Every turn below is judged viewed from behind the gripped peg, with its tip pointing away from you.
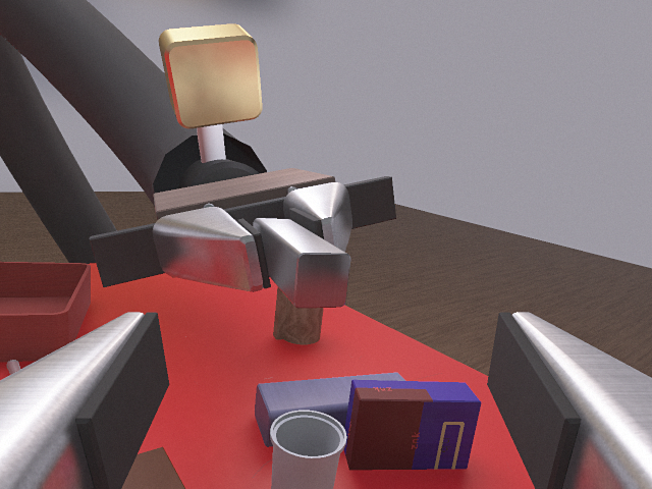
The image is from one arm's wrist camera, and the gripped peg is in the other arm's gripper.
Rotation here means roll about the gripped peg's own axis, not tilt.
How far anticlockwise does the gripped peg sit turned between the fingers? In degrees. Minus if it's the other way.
15
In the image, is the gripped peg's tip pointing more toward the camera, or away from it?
toward
